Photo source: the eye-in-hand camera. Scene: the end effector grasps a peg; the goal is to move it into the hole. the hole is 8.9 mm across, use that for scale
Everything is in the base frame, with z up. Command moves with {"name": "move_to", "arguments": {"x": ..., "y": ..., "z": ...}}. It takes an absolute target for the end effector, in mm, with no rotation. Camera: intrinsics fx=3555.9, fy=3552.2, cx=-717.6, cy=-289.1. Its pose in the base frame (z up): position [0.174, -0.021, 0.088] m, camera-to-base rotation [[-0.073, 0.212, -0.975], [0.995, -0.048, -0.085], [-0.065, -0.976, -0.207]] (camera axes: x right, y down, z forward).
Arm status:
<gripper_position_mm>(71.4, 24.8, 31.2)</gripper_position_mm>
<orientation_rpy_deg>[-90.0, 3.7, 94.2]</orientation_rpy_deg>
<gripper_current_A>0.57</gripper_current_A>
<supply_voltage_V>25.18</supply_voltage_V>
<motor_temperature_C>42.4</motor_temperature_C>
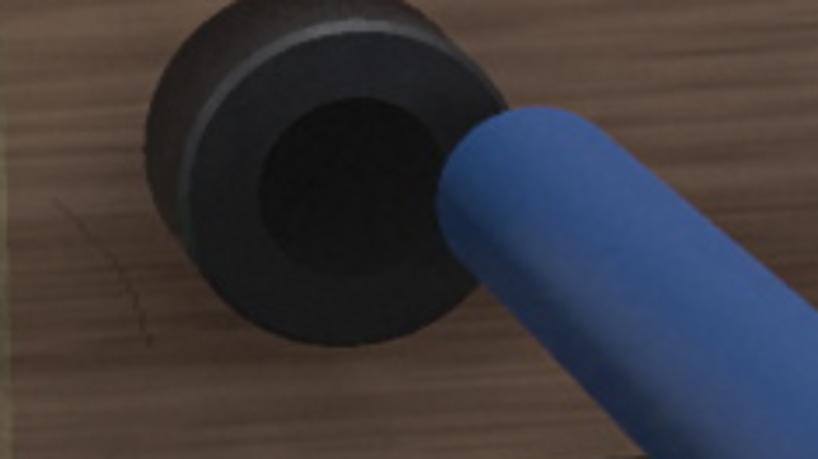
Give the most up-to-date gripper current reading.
0.57 A

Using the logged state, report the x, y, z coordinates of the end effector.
(71.4, 24.8, 31.2)
